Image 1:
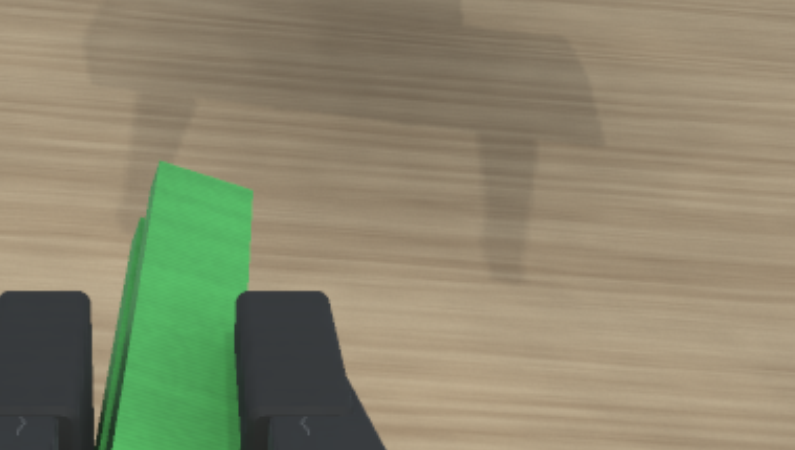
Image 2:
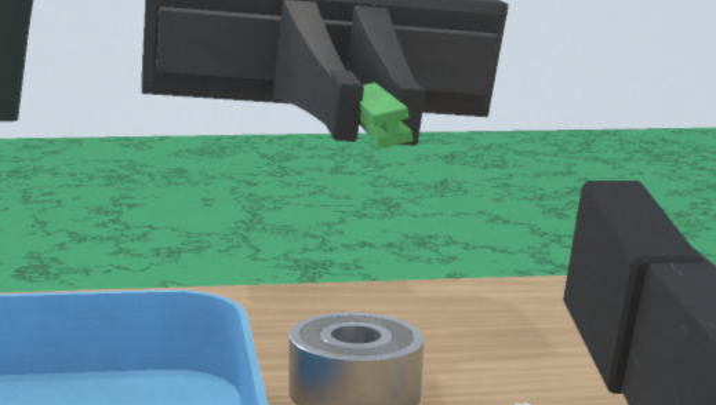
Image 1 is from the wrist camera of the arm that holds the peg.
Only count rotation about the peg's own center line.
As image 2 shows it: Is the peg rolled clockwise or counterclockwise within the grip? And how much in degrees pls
17° counterclockwise
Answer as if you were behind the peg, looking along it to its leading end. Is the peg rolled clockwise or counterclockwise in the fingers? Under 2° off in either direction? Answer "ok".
clockwise
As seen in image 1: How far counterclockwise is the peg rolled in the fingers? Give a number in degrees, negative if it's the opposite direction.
-17
